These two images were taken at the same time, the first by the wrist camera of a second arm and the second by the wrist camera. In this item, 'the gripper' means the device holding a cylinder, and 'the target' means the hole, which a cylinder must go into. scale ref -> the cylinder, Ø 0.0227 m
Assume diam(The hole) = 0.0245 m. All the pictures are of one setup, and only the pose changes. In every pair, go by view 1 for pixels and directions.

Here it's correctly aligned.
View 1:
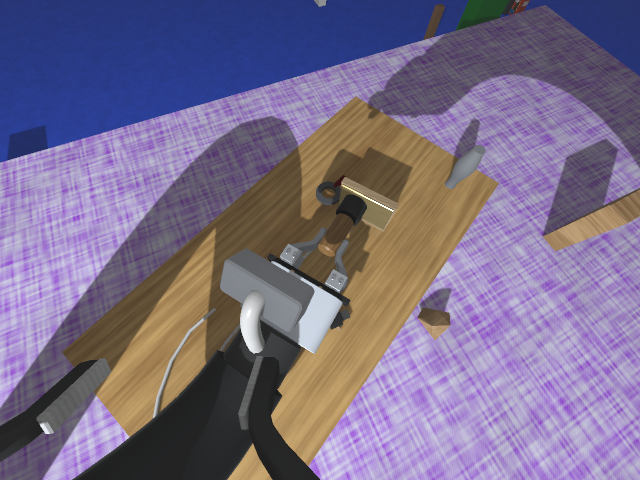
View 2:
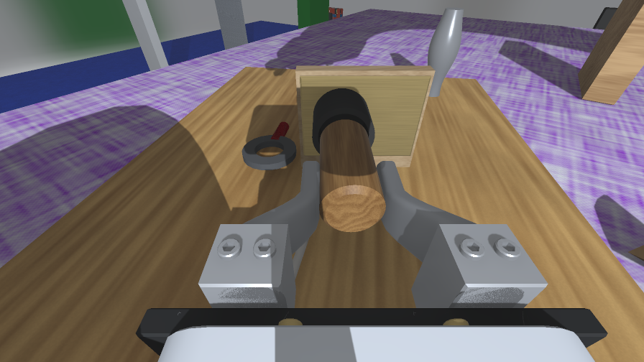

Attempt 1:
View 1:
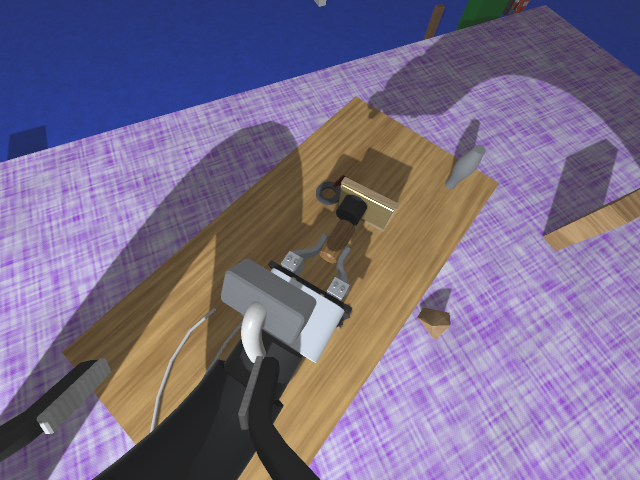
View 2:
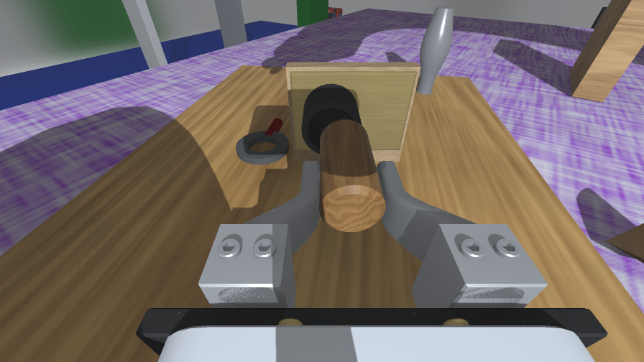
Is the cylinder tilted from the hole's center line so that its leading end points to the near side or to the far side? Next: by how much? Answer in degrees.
0°

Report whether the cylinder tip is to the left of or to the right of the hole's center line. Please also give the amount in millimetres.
right, 5 mm

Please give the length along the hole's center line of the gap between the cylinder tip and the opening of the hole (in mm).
8 mm

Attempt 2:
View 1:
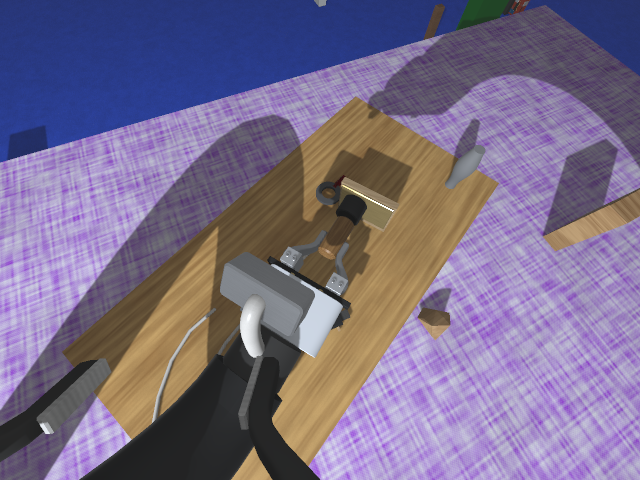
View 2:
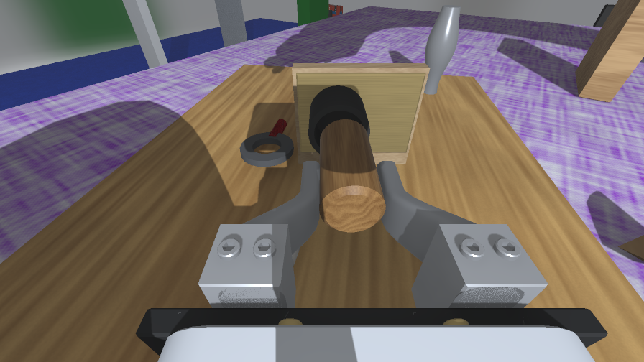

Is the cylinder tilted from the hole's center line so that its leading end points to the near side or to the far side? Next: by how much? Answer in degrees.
0°

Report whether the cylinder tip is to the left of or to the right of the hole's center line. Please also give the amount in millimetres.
right, 2 mm

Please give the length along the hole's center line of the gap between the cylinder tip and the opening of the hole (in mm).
5 mm
